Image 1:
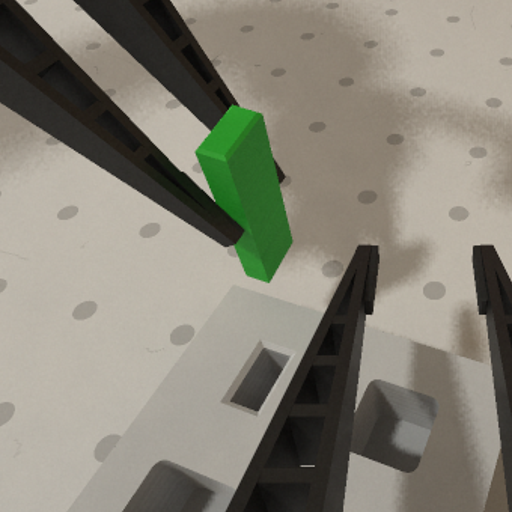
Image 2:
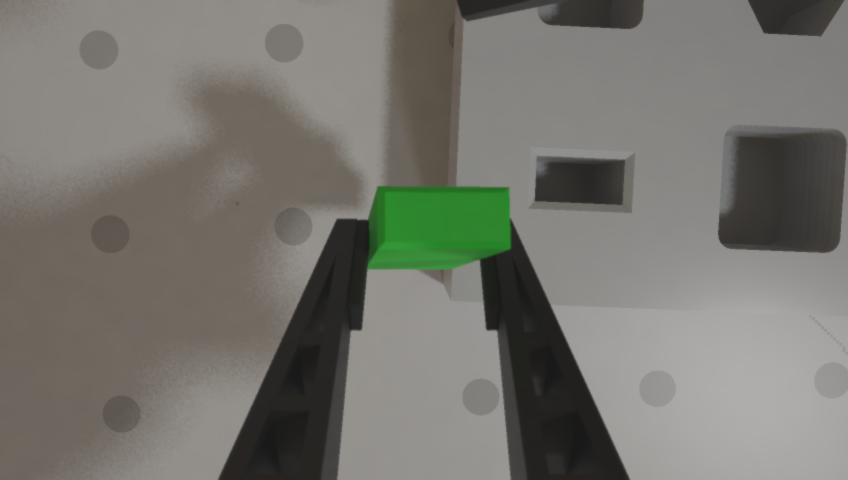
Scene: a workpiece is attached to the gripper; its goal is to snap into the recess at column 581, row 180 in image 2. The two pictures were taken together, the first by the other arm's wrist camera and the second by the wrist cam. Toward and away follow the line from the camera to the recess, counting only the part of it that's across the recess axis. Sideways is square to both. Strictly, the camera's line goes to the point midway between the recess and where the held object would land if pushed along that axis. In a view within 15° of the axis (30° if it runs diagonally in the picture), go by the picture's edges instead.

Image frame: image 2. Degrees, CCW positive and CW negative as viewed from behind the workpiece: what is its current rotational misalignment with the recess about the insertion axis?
3°

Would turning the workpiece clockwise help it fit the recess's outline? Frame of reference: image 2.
Yes.

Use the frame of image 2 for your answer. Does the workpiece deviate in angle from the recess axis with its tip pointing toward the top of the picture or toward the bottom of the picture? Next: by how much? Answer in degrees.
8° down

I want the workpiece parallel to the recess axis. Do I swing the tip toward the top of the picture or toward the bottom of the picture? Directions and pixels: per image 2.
Up

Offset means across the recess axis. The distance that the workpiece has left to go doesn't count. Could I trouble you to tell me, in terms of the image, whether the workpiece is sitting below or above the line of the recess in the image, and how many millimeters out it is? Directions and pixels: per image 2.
Below, 13.2 mm

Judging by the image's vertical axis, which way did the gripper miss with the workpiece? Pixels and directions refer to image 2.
Down
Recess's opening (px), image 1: (259, 375)
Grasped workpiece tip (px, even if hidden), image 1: (270, 259)
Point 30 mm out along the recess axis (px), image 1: (224, 319)
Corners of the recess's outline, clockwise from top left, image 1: (262, 344), (289, 354), (256, 409), (227, 399)
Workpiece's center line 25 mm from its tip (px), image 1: (255, 212)
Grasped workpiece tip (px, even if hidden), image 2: (408, 249)
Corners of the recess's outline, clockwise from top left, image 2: (538, 155), (627, 159), (624, 205), (535, 201)
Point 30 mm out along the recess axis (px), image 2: (622, 176)
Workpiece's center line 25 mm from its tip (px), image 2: (420, 238)
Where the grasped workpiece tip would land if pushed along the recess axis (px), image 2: (407, 247)
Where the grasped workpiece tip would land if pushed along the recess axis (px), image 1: (275, 271)

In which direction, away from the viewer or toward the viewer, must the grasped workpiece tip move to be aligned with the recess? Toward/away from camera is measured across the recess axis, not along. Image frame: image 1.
Toward
